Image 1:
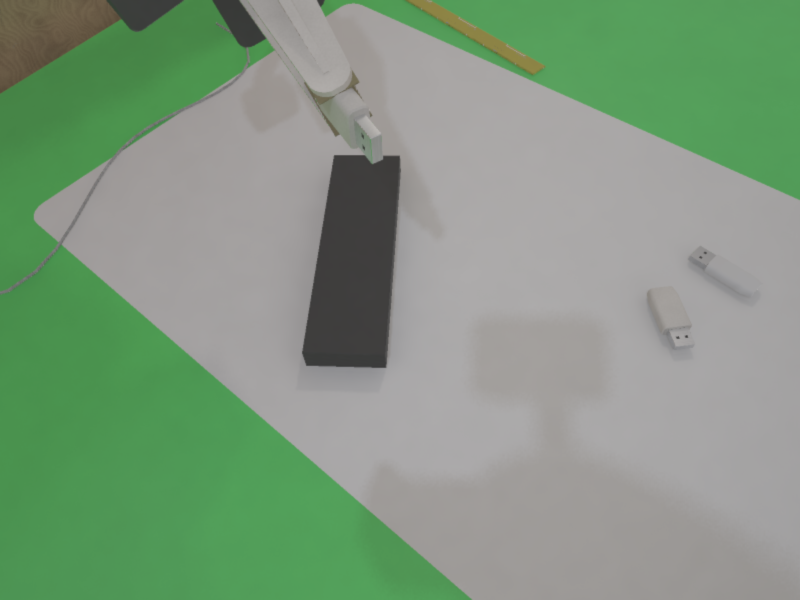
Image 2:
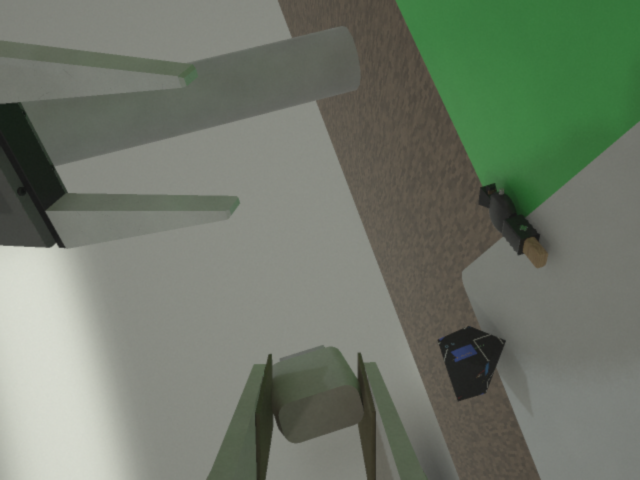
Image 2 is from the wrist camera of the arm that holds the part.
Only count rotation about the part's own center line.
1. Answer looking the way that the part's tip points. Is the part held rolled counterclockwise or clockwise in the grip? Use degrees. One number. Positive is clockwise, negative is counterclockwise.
-15
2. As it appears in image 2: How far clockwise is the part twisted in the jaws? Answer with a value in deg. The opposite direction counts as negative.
-15
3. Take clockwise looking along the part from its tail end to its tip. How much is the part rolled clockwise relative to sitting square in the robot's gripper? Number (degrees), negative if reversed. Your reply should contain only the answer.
-15
